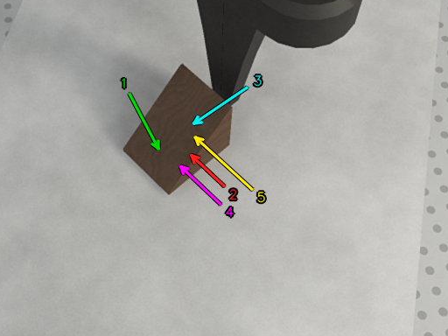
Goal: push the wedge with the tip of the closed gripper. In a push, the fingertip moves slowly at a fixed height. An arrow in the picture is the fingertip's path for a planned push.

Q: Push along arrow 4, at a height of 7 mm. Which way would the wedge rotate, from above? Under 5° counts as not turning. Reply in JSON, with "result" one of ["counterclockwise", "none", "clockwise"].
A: {"result": "clockwise"}
